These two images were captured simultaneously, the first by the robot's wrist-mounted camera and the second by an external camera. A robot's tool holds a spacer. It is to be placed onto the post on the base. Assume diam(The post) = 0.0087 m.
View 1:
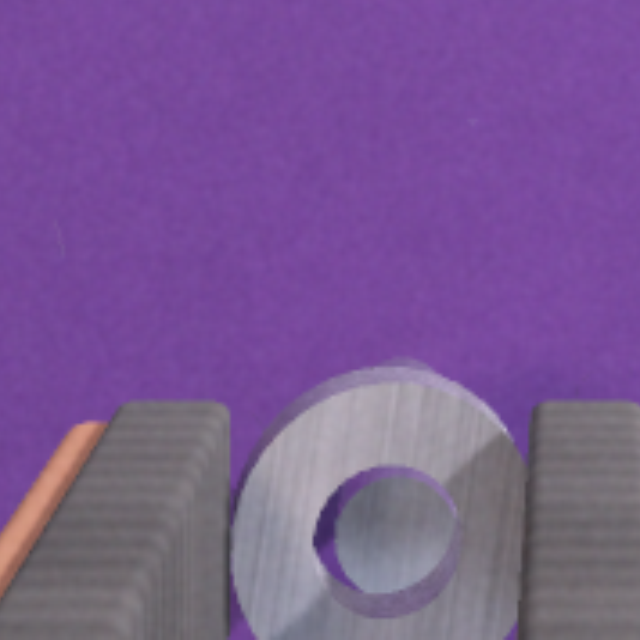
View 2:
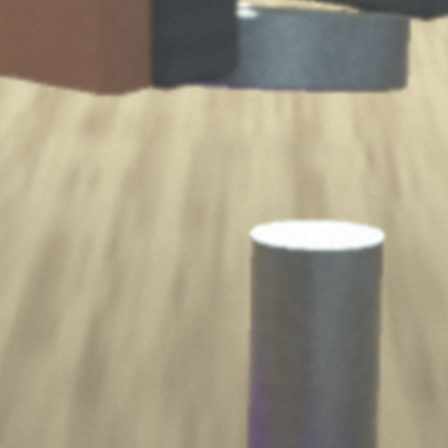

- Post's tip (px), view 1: (396, 538)
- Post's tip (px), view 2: (317, 234)
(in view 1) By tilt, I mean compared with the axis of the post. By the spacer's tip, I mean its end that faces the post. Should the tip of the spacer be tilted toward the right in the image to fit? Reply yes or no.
yes
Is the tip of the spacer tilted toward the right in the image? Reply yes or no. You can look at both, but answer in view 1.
no
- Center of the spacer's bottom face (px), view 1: (382, 518)
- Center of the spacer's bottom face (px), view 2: (255, 82)
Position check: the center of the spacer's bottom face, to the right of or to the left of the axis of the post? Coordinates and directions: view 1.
Left
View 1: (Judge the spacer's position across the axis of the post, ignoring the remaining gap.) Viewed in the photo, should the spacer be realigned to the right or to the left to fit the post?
Right
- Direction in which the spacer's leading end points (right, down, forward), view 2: [-0.05, 1.00, 0.08]
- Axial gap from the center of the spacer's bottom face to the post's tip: 9.8 mm
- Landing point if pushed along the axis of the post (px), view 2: (252, 226)
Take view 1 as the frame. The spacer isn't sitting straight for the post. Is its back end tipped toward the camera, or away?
Toward
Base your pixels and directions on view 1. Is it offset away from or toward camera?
Toward
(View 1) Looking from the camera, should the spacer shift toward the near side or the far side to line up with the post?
Far side
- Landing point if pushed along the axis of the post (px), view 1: (385, 470)
